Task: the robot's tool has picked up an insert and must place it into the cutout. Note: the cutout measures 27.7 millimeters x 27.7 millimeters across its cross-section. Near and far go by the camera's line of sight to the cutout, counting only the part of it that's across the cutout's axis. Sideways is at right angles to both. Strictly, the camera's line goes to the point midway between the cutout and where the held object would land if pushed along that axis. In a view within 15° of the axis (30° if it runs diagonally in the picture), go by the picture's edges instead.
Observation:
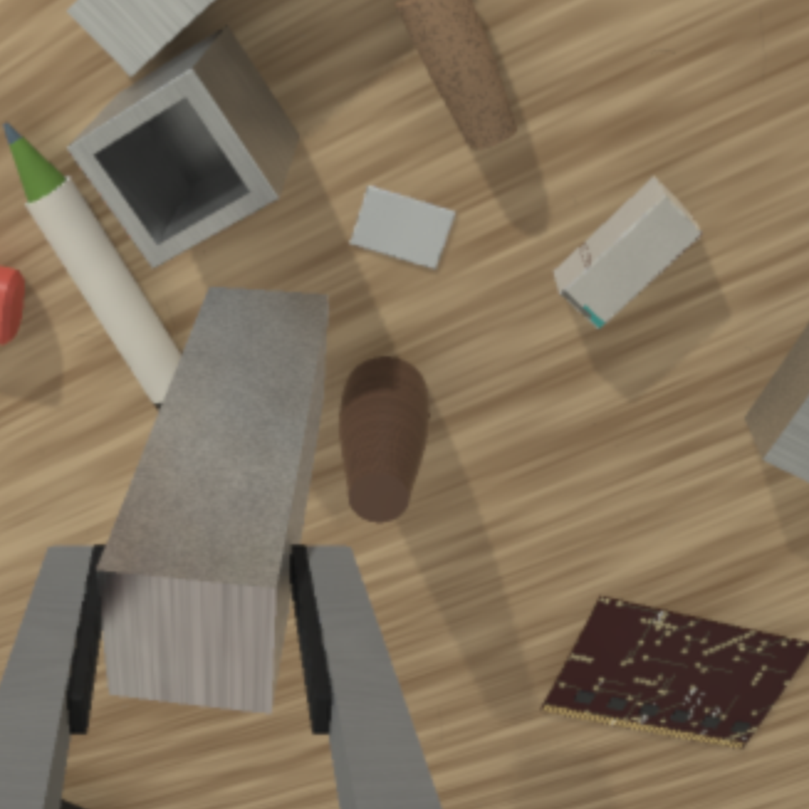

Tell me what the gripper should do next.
Turn the insert 33.2° anticlockwise, as seen from its tail end. Move the insert 34.6 mm to the left and 8.7 mm toward the viewer. Then slide it straight in.

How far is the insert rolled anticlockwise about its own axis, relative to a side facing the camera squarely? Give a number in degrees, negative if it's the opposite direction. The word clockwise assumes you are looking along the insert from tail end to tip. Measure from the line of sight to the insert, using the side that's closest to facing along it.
12.1

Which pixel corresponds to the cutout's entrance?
(171, 173)

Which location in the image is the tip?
(267, 343)

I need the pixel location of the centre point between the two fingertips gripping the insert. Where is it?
(199, 560)

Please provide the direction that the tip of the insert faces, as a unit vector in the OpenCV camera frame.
[0.17, -0.54, 0.83]

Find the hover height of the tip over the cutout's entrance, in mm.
44.3

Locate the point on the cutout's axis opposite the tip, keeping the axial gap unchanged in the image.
(127, 243)
